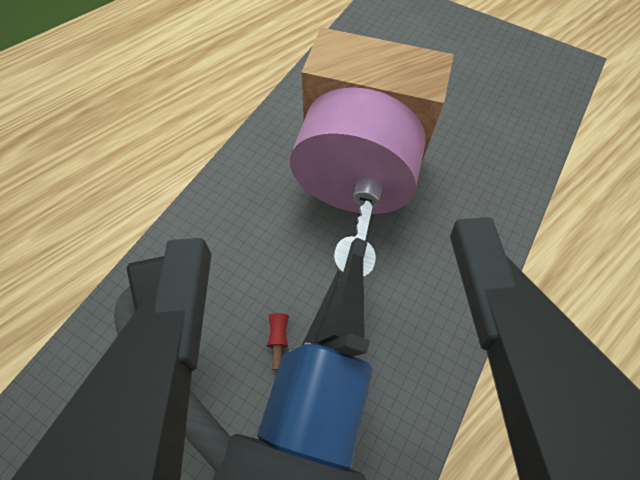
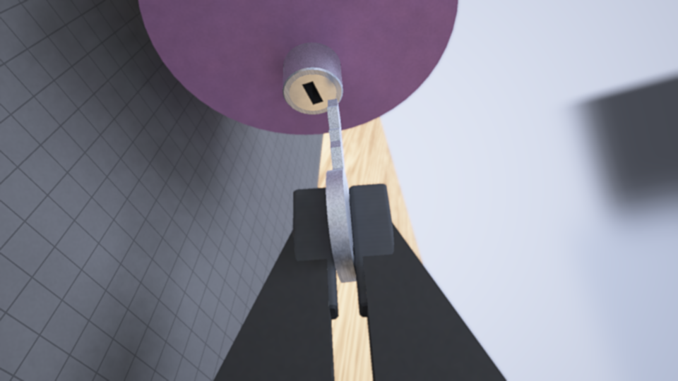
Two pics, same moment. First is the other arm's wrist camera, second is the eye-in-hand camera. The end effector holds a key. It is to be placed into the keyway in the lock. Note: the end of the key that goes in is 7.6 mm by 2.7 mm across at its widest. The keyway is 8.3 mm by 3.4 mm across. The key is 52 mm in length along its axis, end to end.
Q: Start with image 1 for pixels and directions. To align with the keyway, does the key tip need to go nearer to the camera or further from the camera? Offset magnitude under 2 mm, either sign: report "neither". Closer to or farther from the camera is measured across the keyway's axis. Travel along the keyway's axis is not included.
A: Further

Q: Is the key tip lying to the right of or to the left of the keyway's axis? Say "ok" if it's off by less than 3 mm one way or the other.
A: ok

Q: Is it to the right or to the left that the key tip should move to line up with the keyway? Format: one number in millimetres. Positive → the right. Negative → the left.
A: -1.2

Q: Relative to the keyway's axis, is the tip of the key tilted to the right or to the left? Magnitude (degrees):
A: Left, 2°

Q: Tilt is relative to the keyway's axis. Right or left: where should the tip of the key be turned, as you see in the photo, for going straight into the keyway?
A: right

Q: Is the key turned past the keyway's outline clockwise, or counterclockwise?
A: clockwise

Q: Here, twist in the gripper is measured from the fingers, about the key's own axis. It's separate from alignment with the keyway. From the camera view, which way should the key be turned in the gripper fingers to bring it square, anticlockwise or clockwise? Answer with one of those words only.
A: clockwise

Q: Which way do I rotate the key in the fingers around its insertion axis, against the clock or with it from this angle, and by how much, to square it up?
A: With the clock, 5°
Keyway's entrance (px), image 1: (365, 199)
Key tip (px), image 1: (366, 202)
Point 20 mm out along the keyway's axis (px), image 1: (358, 225)
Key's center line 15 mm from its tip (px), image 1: (362, 222)
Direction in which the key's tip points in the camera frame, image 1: [0.23, -0.87, 0.44]
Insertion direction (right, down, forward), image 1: [0.27, -0.86, 0.44]
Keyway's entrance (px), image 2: (312, 93)
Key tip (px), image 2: (332, 102)
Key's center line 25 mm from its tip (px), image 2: (338, 173)
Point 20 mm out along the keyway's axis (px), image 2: (314, 144)
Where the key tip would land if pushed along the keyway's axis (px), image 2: (332, 91)
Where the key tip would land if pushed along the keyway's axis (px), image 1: (368, 196)

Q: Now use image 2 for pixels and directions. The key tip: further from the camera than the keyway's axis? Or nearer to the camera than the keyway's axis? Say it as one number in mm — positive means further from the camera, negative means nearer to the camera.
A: -0.5
